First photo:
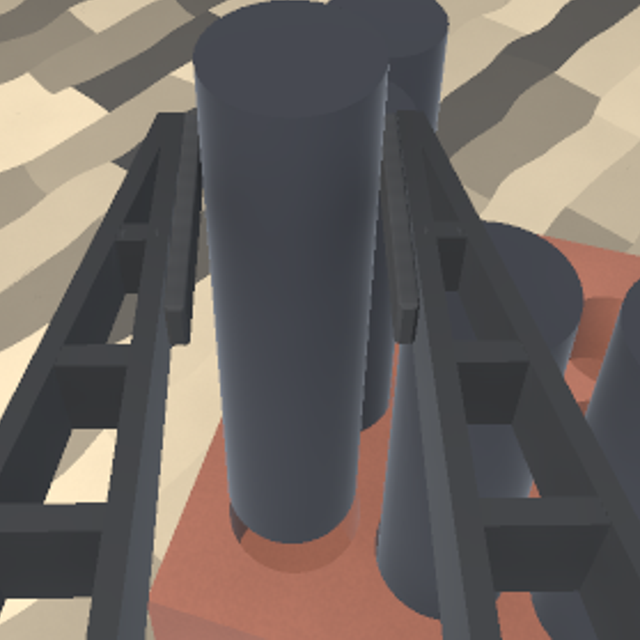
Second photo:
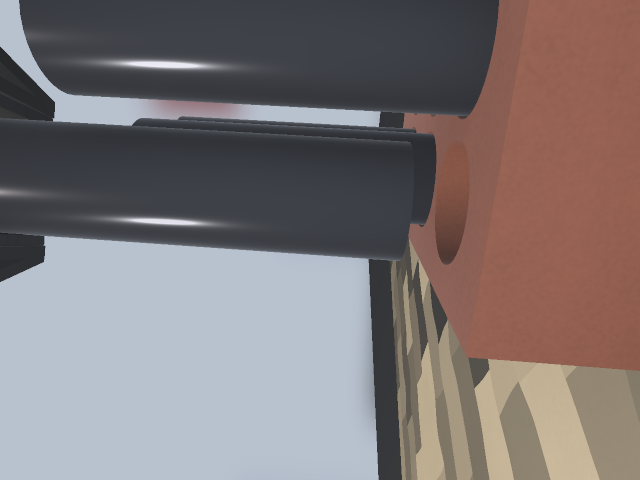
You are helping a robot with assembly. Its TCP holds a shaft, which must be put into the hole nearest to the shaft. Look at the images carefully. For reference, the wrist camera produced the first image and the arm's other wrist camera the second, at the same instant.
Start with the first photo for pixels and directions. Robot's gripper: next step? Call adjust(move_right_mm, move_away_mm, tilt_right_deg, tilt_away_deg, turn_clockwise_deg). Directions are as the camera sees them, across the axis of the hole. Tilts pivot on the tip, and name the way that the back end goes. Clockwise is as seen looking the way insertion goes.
adjust(0.5, -0.2, 0, 0, 0)

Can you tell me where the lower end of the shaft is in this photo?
(292, 480)

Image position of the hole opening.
(295, 506)

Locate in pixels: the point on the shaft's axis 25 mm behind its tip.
(292, 400)

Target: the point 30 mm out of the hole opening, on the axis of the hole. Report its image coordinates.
(294, 415)

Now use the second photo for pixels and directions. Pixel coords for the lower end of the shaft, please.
(402, 202)

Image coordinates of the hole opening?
(449, 202)

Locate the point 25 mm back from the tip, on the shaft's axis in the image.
(276, 194)

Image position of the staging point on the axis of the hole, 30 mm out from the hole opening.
(296, 192)

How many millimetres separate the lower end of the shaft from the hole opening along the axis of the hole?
9 mm

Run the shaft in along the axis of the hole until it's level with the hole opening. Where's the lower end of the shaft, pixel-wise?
(449, 205)

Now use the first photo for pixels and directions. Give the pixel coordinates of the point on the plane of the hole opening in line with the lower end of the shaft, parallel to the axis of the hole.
(292, 505)
